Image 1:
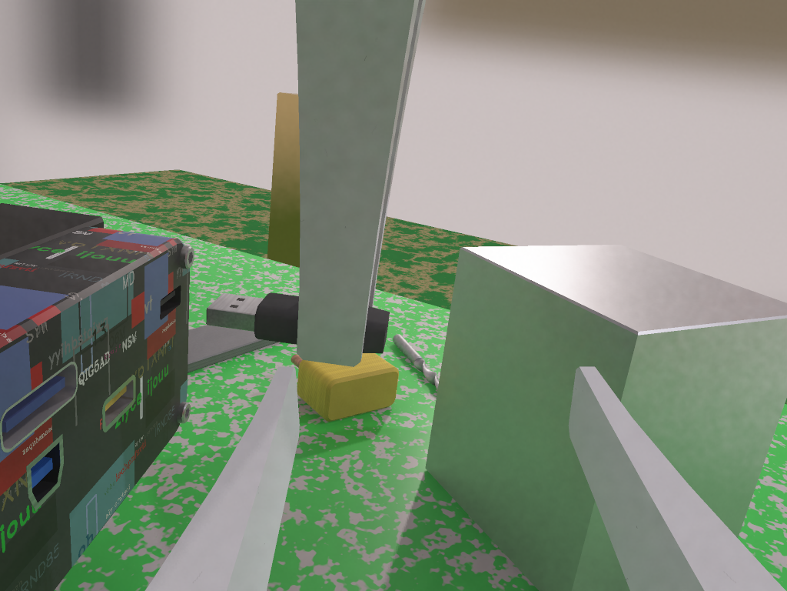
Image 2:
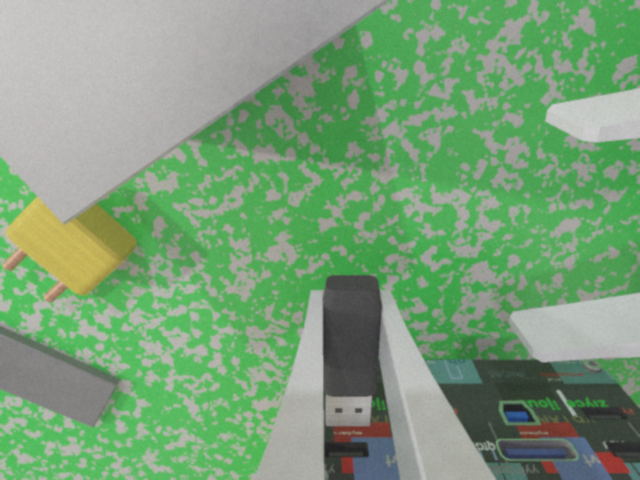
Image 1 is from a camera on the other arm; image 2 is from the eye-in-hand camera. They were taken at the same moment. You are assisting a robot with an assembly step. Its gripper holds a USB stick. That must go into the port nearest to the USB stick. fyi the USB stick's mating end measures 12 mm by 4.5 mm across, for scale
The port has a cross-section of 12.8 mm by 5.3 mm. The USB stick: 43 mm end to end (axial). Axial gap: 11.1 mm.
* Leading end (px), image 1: [214, 308]
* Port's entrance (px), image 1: [170, 302]
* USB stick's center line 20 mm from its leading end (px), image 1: [294, 319]
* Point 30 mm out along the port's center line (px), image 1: [290, 318]
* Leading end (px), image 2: [347, 420]
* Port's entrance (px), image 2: [345, 449]
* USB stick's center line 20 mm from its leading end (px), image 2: [349, 361]
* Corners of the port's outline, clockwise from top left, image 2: [323, 442], [367, 442], [369, 457], [323, 457]
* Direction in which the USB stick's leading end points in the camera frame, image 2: [0.00, 0.91, 0.41]
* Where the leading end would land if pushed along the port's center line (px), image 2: [346, 449]
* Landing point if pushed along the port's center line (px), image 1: [170, 302]
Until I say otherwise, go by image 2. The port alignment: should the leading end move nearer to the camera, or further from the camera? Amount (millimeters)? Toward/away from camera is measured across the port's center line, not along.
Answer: 0.0 mm
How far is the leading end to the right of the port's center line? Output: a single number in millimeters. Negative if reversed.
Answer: 0.2
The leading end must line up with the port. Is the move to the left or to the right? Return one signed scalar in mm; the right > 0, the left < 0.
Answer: -0.2
